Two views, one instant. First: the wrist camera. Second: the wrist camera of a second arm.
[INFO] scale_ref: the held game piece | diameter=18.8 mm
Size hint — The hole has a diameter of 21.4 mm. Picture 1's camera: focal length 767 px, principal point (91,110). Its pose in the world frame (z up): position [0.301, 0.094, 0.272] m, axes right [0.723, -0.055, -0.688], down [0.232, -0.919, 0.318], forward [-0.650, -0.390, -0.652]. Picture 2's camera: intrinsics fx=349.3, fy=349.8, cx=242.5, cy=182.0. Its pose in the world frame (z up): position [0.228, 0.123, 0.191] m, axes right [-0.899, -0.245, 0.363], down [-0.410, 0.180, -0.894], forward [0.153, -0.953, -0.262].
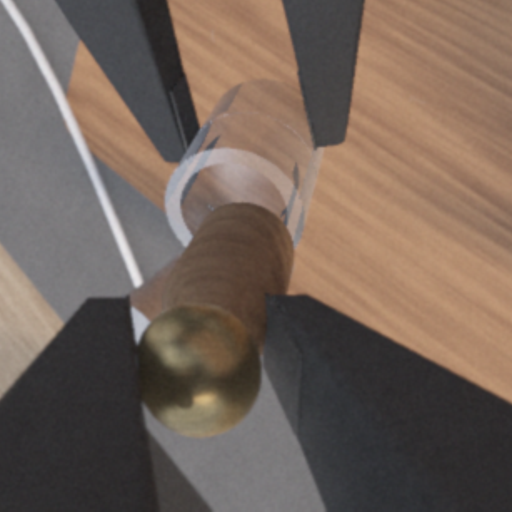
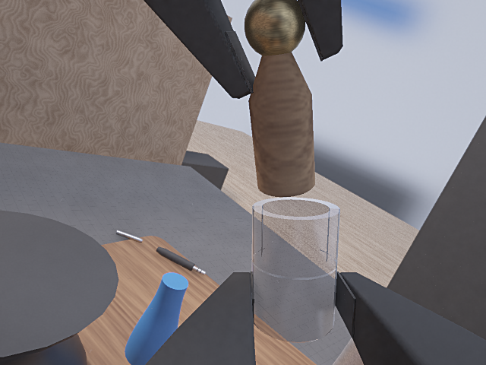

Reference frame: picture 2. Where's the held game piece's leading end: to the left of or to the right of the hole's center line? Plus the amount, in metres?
0.003 m left
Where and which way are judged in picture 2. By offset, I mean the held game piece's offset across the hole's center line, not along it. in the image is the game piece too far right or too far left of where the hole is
too far left
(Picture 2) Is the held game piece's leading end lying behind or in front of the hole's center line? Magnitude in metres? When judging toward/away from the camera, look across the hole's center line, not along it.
0.004 m behind
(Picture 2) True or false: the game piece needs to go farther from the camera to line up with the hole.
False
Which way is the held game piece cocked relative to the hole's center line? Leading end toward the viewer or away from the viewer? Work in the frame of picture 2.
away
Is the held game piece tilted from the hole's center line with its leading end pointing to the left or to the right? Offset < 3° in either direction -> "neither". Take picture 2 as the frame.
right
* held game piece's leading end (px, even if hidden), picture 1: (244,249)
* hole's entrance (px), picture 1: (232,211)
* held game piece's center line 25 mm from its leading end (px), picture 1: (223,300)
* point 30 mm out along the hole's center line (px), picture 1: (193,302)
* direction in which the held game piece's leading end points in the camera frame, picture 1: [0.31, -0.16, 0.94]
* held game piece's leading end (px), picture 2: (286,185)
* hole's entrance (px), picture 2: (295,207)
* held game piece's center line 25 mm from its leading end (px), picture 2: (280,109)
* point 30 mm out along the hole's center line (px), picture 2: (298,111)
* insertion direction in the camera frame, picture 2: [0.00, 0.98, 0.19]
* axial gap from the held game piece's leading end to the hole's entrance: 0.006 m
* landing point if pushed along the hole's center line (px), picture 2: (285,203)
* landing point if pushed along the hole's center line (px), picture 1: (250,232)
